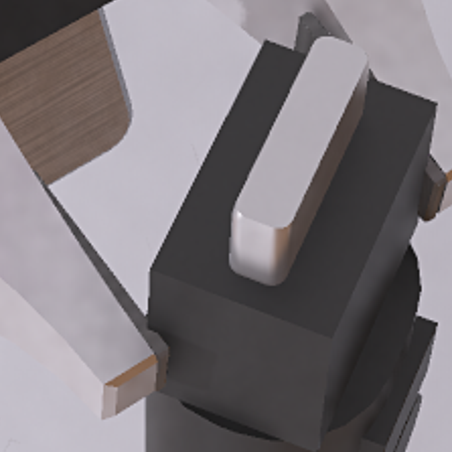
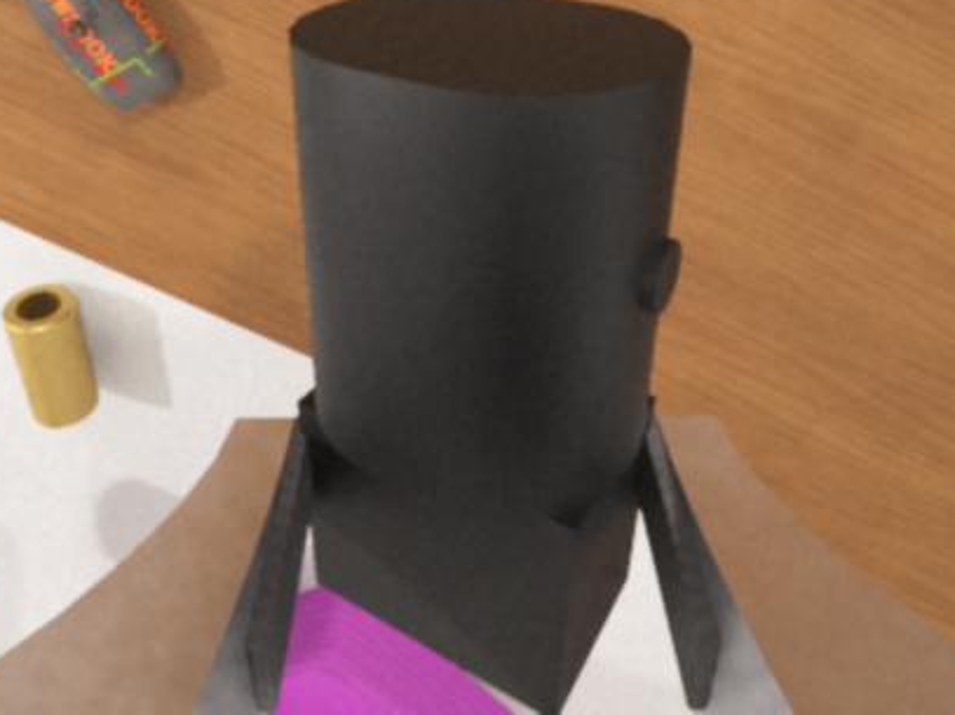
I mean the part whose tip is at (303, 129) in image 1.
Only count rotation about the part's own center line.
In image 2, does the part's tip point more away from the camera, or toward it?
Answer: Away
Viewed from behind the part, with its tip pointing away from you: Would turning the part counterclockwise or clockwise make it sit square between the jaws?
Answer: Counterclockwise
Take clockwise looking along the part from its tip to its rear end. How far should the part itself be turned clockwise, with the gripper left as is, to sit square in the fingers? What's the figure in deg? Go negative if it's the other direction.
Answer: 31.7
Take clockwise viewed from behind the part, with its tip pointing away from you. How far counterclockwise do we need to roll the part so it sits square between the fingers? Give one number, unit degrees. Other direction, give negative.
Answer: 31.7
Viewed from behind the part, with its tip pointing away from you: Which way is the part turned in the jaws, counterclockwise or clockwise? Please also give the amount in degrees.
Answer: 31.7° clockwise
